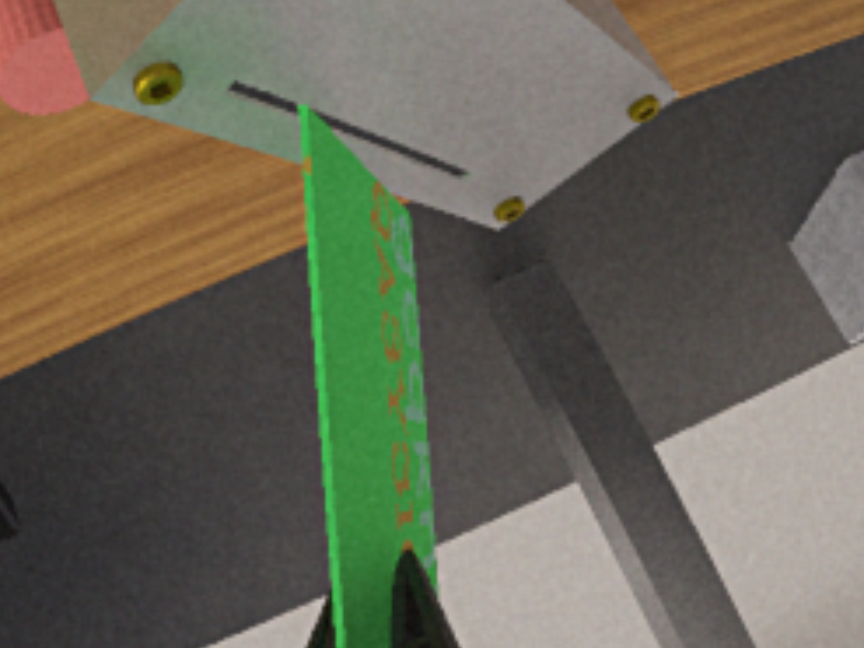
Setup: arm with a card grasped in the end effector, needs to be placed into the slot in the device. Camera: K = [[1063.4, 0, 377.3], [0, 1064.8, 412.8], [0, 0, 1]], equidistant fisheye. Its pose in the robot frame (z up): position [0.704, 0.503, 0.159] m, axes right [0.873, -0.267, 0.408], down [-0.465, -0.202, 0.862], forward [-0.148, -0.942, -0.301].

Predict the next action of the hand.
Swing the card's rear end 22 degrees right and 12 degrees closer to the camera, pivoting on its leading end. Twist it 21 degrees counterclockwise, as seen from its rear end. Move the card 2.1 mm right and 4.8 mm farther from the camera. Then slide it straight in.
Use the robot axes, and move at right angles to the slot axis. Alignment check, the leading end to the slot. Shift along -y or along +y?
-y
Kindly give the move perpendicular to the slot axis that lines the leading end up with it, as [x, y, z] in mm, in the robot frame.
[1.9, -4.9, 0.0]
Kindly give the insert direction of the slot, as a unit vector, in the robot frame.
[0.00, 0.00, -1.00]
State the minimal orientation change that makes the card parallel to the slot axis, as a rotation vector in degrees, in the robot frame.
[-10, 23, 0]
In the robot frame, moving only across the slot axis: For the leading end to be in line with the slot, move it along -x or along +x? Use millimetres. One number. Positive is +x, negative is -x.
1.9
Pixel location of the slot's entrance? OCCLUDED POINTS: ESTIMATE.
(366, 138)
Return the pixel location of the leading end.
(364, 168)
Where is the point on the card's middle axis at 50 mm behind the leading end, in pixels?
(393, 555)
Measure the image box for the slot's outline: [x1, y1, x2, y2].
[231, 84, 467, 179]
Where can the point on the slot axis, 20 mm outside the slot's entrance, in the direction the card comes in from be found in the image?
(428, 255)
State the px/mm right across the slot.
7.3
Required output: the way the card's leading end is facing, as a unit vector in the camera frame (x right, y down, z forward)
[-0.07, -1.00, 0.06]
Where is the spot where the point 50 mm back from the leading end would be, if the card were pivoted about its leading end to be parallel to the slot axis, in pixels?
(539, 510)
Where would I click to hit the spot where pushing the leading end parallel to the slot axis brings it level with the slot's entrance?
(343, 128)
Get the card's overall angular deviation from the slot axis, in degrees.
25 degrees
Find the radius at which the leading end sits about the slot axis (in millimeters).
5.3 mm
